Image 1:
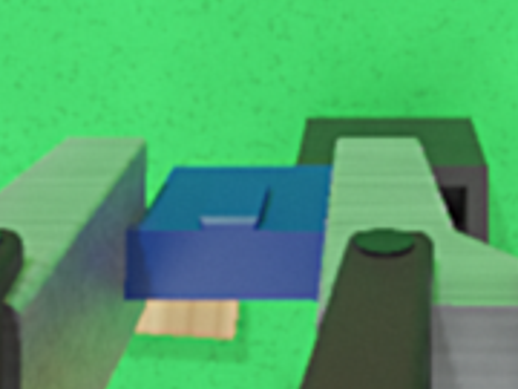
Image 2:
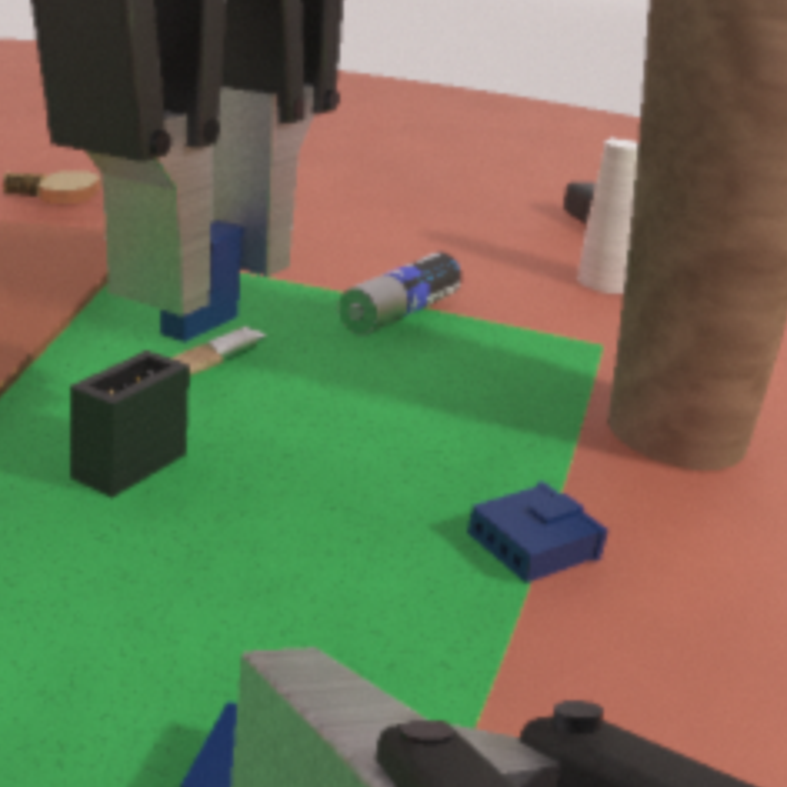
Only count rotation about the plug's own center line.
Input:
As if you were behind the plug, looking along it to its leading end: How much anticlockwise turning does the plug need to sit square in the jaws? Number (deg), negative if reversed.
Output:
0
